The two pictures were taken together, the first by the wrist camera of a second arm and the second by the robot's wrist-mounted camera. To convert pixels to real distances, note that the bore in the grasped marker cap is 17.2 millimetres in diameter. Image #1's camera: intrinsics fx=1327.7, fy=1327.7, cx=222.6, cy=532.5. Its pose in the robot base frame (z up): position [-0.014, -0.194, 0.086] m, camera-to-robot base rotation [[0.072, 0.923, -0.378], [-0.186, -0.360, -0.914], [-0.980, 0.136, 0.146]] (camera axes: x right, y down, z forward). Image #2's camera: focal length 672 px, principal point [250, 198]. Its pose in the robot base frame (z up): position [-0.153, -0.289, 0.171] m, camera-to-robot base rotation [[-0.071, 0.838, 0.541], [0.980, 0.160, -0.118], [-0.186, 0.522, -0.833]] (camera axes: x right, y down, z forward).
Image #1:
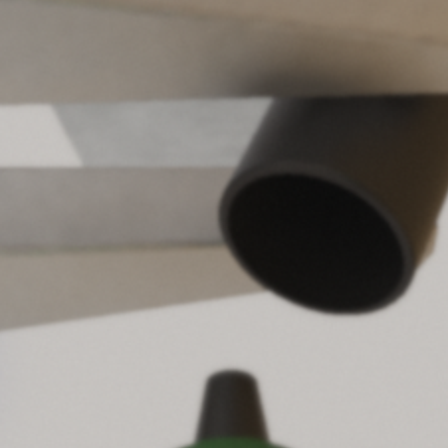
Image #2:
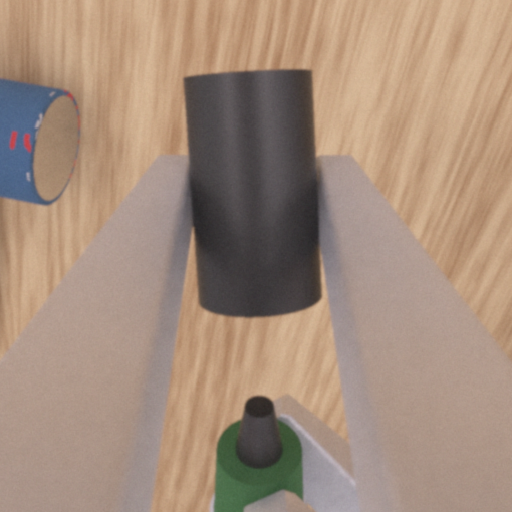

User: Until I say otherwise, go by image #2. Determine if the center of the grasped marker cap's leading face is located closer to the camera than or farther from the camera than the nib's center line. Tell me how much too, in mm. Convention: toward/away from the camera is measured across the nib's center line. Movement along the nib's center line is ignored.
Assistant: 7.7 mm farther
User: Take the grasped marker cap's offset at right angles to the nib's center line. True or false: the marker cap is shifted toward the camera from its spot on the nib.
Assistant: False
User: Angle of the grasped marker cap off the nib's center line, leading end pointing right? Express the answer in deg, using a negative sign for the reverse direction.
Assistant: 3
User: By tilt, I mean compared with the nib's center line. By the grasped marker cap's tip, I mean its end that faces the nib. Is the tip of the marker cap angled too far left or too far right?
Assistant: Too far right
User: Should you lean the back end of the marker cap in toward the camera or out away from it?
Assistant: toward
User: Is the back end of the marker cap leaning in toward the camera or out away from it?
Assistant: away
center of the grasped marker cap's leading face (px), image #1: [314, 245]
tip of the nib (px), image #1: [231, 383]
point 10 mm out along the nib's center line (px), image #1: [230, 290]
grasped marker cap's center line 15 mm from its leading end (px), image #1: [365, 136]
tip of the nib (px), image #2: [259, 406]
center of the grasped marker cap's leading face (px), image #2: [260, 299]
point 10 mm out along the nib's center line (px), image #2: [259, 357]
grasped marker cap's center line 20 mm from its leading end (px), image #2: [253, 171]
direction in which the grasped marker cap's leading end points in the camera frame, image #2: [0.06, 0.99, 0.13]
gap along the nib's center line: 14.8 mm
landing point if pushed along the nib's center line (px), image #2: [260, 370]
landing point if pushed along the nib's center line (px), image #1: [320, 381]
